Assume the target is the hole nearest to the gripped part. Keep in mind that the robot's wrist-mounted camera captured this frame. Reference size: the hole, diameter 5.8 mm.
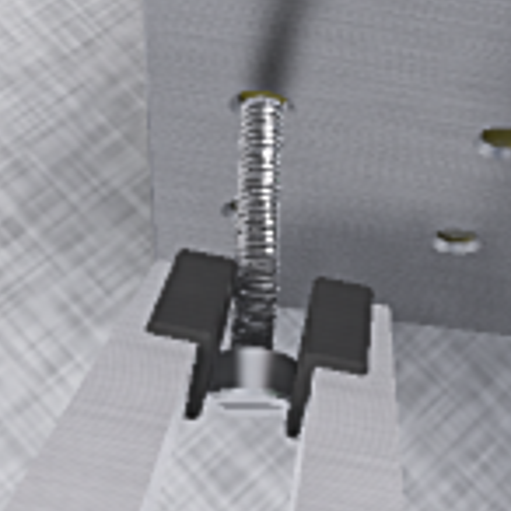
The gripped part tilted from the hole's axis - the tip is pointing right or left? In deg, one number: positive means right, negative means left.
-5
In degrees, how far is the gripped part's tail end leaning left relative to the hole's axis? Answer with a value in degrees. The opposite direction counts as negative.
-5
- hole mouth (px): (262,108)
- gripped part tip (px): (262,105)
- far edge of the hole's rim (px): (260,120)
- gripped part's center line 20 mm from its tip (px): (255,266)
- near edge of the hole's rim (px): (264,95)
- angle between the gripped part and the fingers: 43 degrees
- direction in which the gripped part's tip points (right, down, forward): [-0.01, -0.90, 0.43]
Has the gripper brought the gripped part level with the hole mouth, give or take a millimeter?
yes
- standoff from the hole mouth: 0 mm
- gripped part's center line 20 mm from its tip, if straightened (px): (239,263)
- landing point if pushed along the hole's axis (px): (263,103)
